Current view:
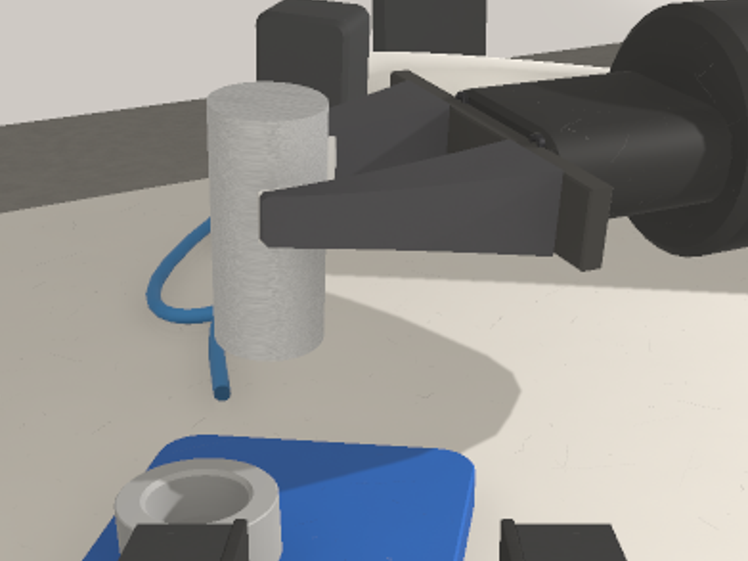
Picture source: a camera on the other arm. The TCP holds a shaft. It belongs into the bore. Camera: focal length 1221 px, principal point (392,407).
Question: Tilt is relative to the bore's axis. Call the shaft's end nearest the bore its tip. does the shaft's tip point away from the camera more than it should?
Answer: yes

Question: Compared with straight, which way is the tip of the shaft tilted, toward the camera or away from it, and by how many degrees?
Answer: Away from the camera, 7°

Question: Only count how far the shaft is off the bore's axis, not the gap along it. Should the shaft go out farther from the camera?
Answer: Yes

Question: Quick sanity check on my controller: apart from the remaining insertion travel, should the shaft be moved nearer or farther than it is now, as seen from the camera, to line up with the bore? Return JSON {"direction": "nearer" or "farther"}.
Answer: {"direction": "farther"}

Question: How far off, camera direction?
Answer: 5 mm too close to the camera.

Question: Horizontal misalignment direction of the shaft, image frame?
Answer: right

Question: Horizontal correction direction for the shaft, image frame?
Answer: left

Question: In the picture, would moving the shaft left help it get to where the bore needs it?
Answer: Yes

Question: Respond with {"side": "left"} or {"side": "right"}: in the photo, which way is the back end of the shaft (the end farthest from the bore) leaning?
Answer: {"side": "right"}
